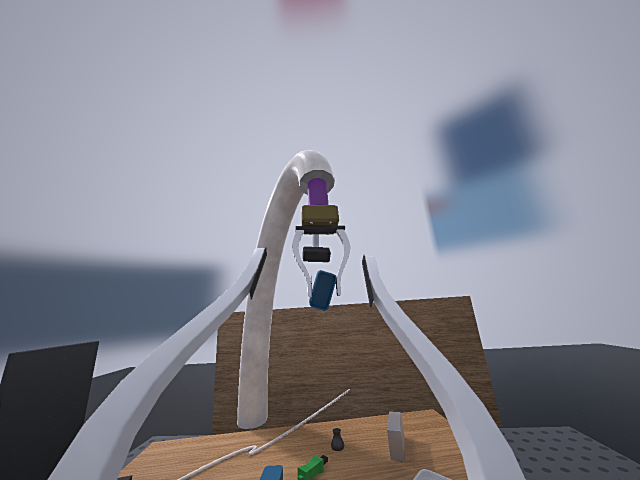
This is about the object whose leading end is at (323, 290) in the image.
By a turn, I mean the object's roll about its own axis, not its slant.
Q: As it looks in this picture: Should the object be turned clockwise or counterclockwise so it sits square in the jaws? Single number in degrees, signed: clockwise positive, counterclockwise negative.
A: -17
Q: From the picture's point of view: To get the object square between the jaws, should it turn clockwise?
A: no
